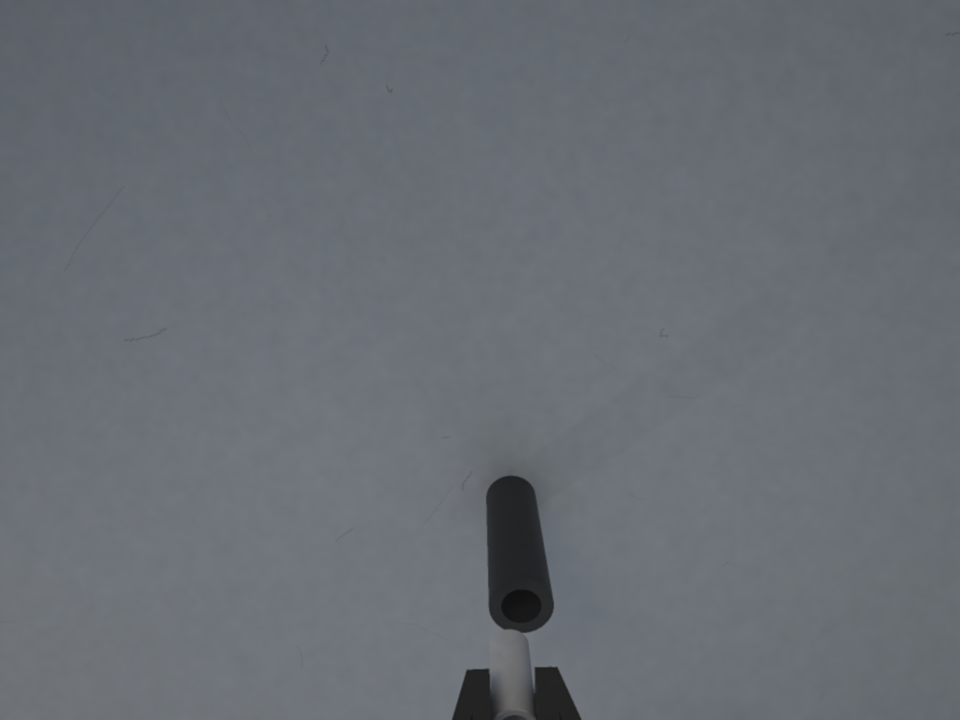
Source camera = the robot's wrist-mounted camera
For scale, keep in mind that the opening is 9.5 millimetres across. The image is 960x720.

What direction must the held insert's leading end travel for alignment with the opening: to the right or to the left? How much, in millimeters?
3.5 mm right

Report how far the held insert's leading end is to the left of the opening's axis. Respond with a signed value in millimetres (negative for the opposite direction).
3.5

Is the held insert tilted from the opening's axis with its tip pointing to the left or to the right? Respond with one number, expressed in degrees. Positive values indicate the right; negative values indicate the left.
0

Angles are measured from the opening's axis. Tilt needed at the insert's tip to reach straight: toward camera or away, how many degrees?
Away, 2°

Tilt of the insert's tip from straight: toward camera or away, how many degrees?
Toward, 2°
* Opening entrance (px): (521, 606)
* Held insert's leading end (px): (508, 645)
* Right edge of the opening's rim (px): (541, 604)
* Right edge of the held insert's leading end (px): (528, 644)
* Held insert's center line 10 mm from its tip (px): (511, 682)
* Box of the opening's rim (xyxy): [501, 589, 541, 623]
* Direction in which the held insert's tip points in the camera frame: [-0.01, -0.34, 0.94]
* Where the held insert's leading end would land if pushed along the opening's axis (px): (506, 603)
